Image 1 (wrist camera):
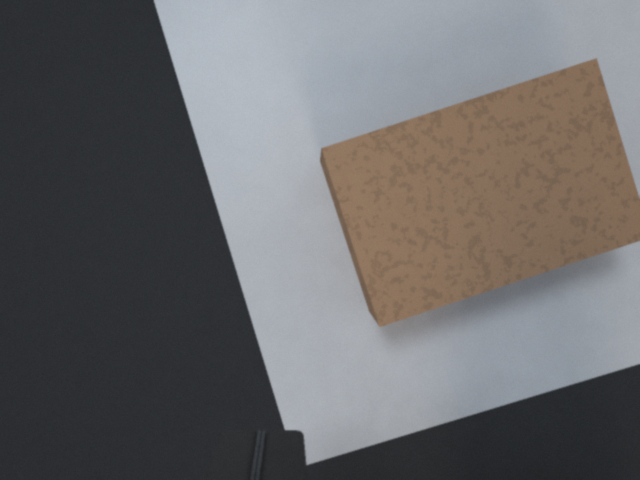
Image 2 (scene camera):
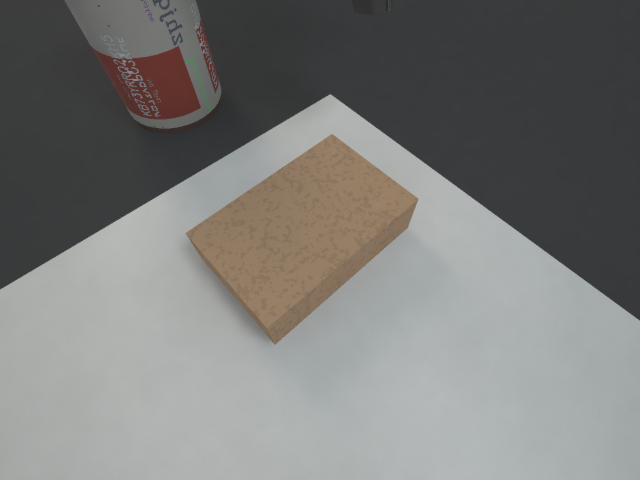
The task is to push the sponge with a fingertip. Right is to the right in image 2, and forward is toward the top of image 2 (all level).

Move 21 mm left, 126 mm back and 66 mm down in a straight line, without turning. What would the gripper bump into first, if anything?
The sponge
